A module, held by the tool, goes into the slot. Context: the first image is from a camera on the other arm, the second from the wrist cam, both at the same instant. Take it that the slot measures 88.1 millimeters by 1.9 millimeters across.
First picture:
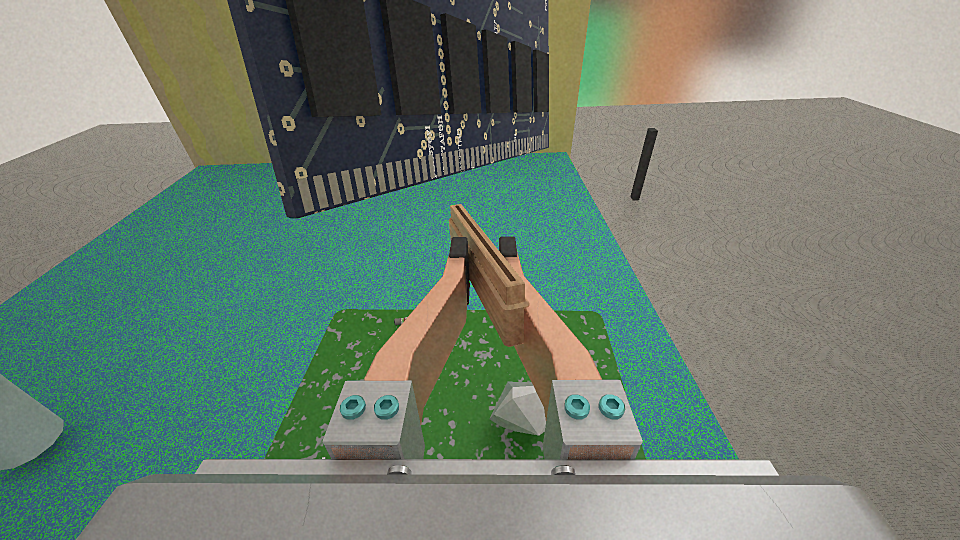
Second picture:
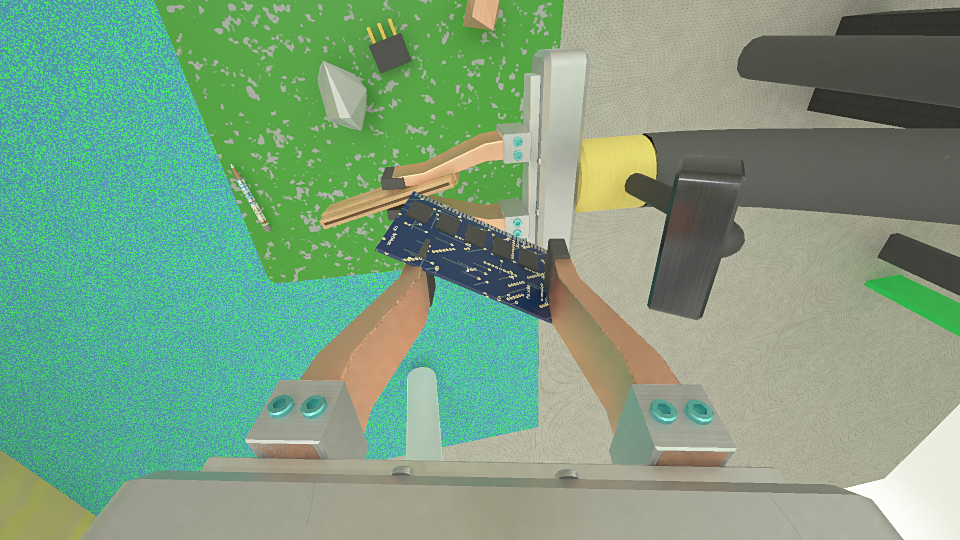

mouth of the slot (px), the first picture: (477, 234)
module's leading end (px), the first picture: (479, 166)
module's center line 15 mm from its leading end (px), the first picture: (474, 85)
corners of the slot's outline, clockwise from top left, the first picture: (455, 206), (458, 206), (514, 278), (508, 279)
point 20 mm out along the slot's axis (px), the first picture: (474, 187)
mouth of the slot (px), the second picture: (384, 205)
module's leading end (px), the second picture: (493, 227)
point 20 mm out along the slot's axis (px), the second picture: (375, 219)
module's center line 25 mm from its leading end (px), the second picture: (487, 254)
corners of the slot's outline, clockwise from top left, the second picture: (326, 222), (445, 183), (447, 186), (327, 225)
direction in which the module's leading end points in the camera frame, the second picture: [0.13, -0.59, 0.80]
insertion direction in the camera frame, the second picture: [0.03, -0.57, 0.82]
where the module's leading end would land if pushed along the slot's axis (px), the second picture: (493, 194)
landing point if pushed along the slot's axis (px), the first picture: (489, 331)

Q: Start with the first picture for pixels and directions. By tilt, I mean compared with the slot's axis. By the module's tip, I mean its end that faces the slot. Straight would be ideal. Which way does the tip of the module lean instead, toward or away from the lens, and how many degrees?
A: Toward the lens, 6°

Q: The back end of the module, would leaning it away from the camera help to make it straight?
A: No

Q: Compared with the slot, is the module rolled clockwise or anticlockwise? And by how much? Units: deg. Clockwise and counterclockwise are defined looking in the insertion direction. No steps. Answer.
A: 43° clockwise

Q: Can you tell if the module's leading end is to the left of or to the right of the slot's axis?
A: right

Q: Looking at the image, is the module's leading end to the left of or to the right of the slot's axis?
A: right

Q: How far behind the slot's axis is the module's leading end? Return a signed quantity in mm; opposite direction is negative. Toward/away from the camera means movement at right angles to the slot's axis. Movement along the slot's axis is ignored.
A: -68.6

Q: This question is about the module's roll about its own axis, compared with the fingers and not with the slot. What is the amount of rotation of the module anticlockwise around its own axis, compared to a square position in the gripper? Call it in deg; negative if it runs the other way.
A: -24

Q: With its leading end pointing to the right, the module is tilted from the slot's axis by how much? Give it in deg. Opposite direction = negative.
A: 1
